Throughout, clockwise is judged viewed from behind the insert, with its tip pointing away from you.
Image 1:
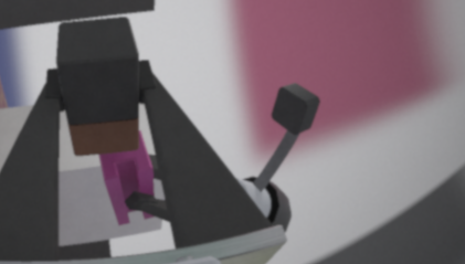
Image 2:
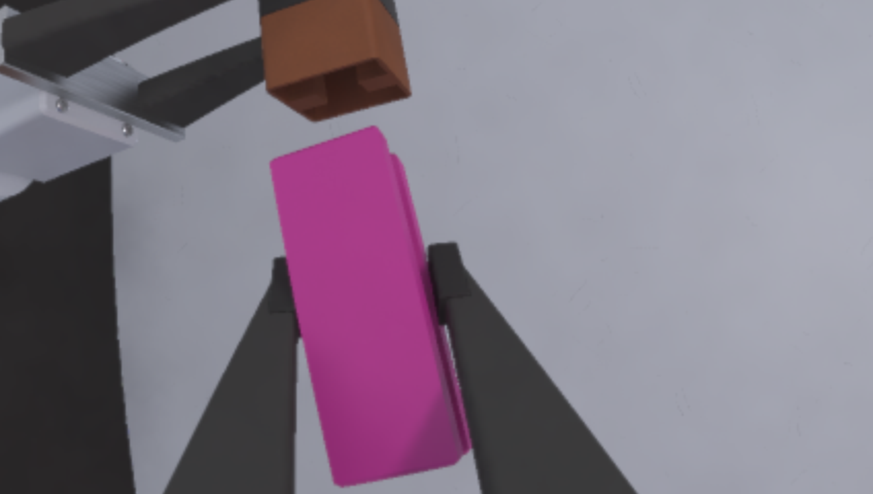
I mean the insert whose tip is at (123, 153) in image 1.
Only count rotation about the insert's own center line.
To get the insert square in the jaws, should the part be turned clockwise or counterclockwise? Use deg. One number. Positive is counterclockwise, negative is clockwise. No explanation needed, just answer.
-15
